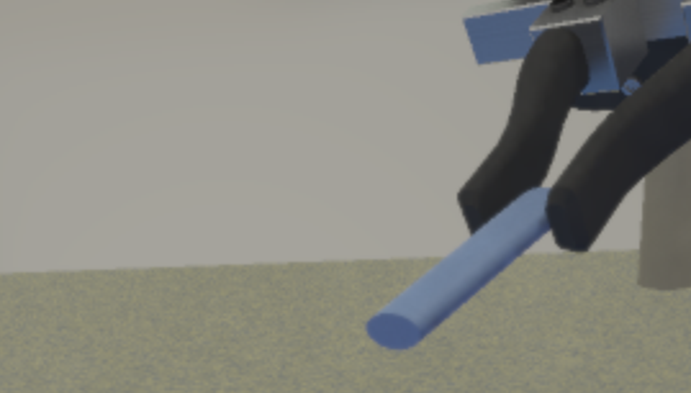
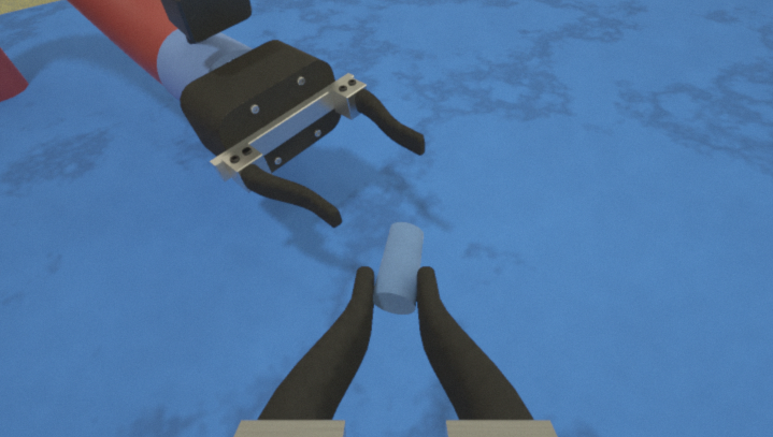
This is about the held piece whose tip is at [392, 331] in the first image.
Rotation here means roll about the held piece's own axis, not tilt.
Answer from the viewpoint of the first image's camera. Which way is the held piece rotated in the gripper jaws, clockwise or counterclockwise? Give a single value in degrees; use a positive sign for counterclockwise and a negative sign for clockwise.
+14
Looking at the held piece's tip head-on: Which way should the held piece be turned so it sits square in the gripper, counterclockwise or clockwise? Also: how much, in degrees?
Clockwise, 14 degrees
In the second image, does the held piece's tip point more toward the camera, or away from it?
Away
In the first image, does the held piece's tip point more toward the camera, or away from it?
Toward
